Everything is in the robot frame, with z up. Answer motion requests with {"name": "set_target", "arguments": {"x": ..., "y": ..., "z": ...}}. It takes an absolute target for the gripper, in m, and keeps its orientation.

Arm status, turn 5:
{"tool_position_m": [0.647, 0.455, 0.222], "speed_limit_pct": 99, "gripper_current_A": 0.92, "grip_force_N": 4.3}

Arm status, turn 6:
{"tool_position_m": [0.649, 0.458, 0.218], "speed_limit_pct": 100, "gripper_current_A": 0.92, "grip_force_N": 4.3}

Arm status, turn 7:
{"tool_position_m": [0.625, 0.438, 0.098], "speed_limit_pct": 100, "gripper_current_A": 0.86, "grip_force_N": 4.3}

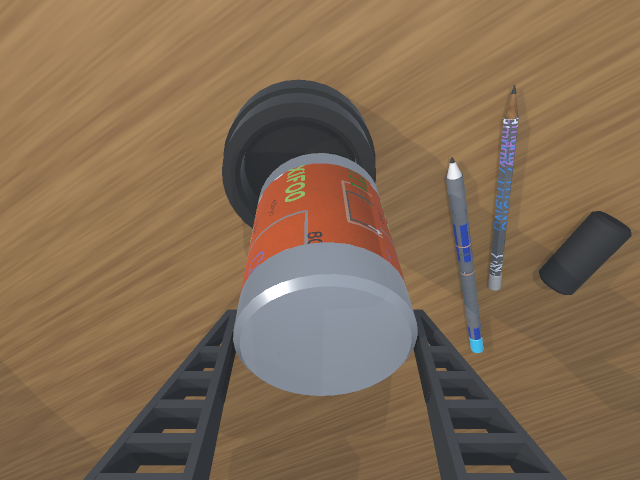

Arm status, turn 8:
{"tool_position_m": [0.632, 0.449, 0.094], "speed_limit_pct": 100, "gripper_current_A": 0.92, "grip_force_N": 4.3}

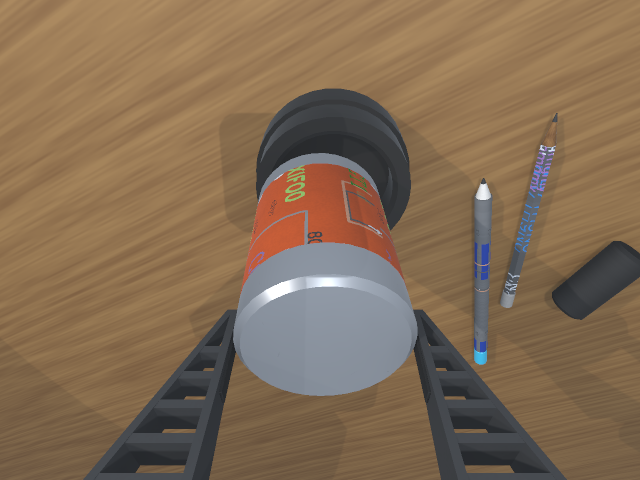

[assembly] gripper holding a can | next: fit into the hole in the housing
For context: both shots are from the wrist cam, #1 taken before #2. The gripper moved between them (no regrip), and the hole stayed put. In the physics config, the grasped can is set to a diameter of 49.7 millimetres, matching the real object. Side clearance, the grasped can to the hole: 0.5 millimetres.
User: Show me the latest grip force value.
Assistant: 4.3 N
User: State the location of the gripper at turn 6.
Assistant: [0.649, 0.458, 0.218]
